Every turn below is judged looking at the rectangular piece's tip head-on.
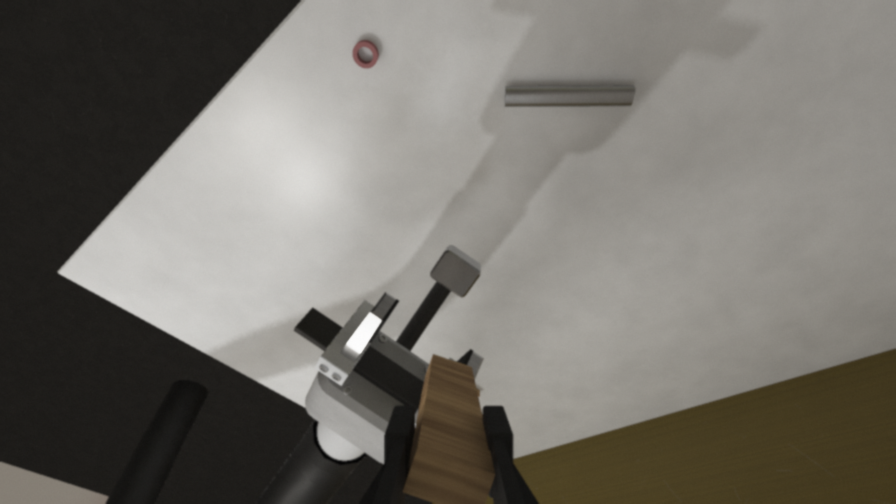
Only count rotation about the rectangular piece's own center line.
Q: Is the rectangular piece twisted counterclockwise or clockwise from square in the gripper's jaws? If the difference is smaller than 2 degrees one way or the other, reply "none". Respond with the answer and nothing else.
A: Counterclockwise
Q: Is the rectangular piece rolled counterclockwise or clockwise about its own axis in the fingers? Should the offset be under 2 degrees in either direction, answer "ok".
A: Counterclockwise
